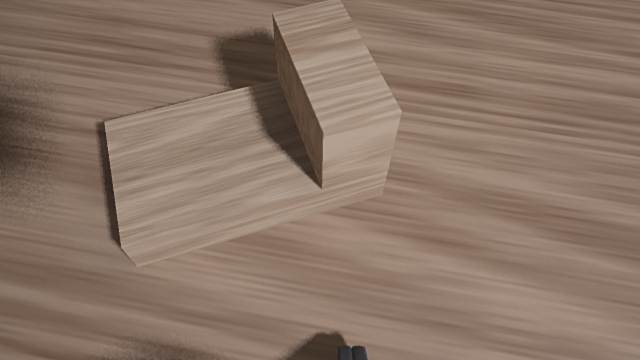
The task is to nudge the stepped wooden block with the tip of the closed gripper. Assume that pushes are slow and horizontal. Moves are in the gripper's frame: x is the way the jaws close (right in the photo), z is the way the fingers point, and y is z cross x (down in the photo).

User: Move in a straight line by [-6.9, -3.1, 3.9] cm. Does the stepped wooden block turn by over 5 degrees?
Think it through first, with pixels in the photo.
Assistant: The push goes from [351, 354] to [150, 207].
In the photo, it goes mostly left.
The center of mass is at [272, 137]. Projected to the push's height, it's at [274, 152].
The push's line passes below the center of mass.
Pushing left, below the center of mass, turns it clockwise.
Answer: Yes
